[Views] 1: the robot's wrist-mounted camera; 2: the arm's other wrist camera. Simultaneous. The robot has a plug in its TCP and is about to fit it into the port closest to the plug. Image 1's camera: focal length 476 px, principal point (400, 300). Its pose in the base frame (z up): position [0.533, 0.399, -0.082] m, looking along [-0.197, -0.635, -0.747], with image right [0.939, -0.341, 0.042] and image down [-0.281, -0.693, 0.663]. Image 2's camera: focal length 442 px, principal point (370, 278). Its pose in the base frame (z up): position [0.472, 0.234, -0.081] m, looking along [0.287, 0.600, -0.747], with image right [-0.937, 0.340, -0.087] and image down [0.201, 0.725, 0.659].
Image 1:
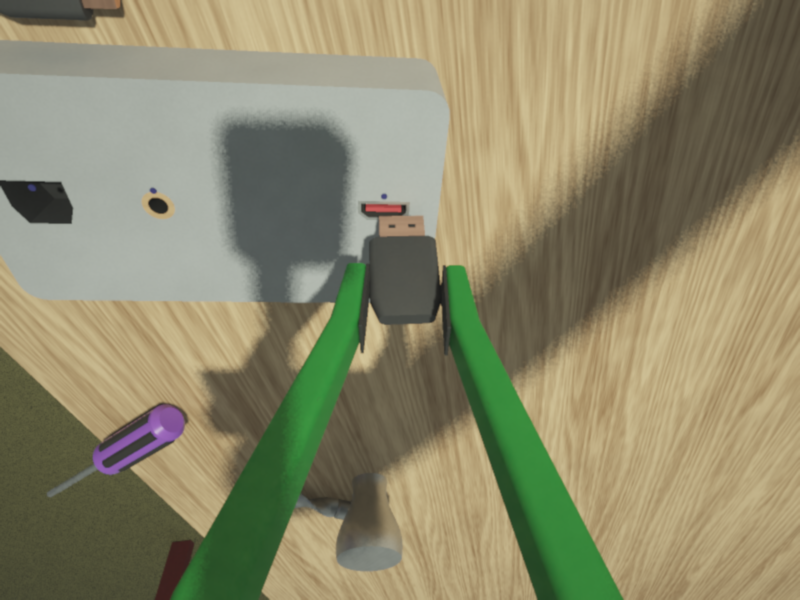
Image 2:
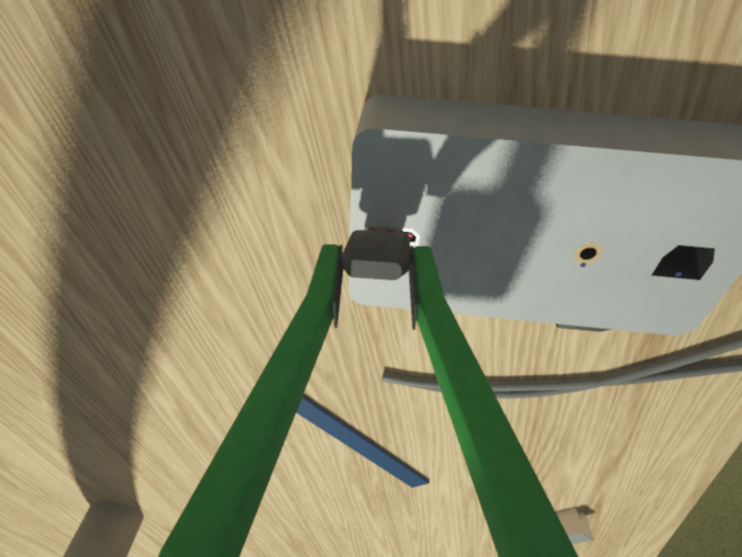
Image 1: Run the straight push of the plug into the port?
No. Swing the plug's back end 18 degrees to the near side, pivoting on its leading end. Turn it 2 degrees clockwise, as seen from its back end. Move the plug 5.4 mm left and 2.6 mm to the near side. Then push it straight in.
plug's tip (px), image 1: (401, 220)
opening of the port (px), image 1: (383, 210)
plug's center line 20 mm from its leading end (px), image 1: (404, 272)
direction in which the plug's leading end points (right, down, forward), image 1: [-0.05, -0.86, 0.51]
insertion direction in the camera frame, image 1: [-0.04, -0.66, 0.75]
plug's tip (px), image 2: (382, 232)
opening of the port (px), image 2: (397, 235)
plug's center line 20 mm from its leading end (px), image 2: (377, 251)
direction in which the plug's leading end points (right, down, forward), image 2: [0.09, -0.39, 0.91]
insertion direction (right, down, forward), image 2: [0.09, -0.66, 0.75]
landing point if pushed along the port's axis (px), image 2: (382, 229)
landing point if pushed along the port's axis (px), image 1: (400, 216)
